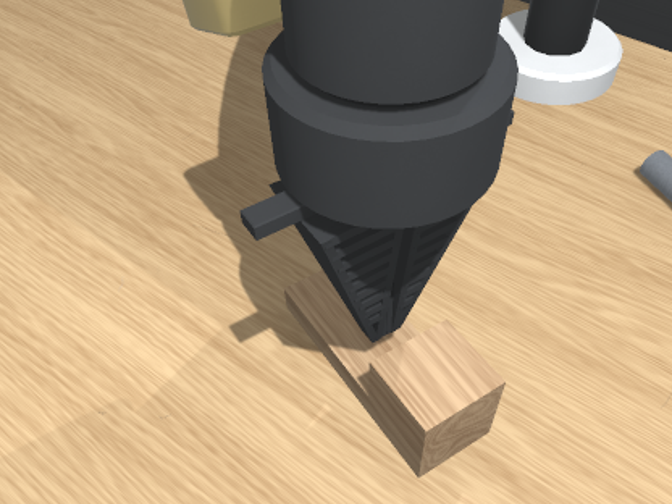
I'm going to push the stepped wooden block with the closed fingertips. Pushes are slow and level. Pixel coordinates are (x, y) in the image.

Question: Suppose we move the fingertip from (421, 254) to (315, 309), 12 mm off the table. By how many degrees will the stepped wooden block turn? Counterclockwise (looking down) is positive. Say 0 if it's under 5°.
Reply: 31
